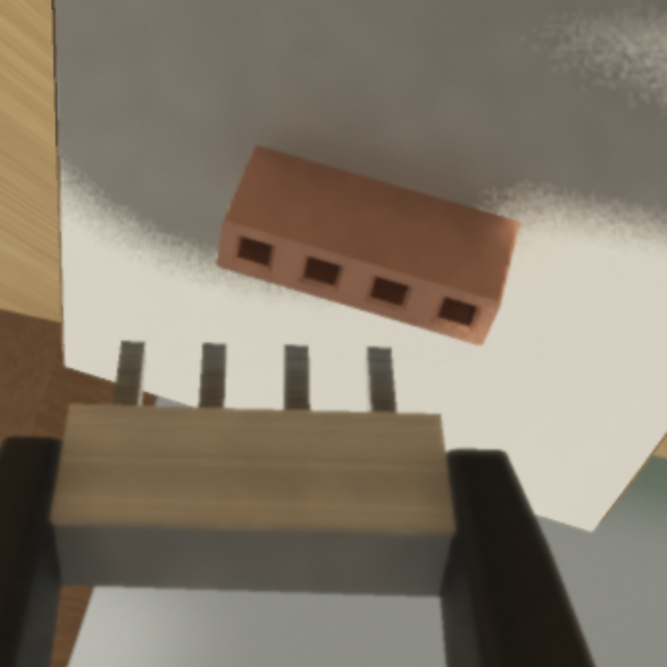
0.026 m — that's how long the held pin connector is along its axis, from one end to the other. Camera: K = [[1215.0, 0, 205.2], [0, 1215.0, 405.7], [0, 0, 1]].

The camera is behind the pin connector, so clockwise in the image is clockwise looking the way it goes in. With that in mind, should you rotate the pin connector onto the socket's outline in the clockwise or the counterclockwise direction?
Rotate it in the clockwise direction.
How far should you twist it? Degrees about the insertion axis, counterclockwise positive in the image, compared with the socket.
-7
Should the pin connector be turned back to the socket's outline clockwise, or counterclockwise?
clockwise
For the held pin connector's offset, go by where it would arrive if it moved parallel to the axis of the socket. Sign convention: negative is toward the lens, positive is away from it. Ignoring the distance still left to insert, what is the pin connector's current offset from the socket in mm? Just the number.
-9.0
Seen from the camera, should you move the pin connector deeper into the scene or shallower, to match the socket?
Deeper
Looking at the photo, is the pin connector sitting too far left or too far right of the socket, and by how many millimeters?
Too far left, 7.4 mm
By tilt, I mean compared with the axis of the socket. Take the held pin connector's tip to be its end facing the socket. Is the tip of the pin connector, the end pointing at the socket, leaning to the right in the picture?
No
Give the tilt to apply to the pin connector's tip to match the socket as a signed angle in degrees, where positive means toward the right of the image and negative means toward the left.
+13°
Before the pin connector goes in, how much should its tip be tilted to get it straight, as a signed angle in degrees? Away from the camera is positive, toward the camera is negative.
-12°
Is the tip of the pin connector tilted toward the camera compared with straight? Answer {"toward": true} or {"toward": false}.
{"toward": false}
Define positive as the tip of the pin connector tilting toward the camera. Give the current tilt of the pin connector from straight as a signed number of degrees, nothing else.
-12
